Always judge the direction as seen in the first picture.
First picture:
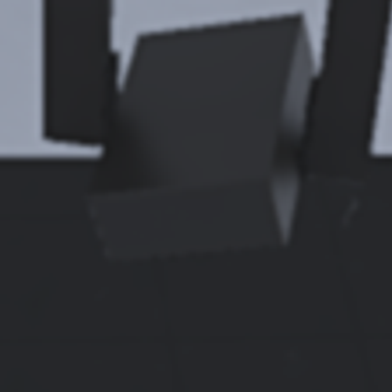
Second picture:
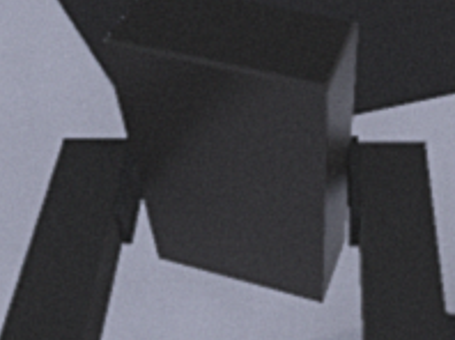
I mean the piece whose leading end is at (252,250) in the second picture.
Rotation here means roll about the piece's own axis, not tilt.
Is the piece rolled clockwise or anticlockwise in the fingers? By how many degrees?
16.7° anticlockwise
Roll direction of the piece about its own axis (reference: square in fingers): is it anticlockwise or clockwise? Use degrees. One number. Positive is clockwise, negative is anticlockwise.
-16.7
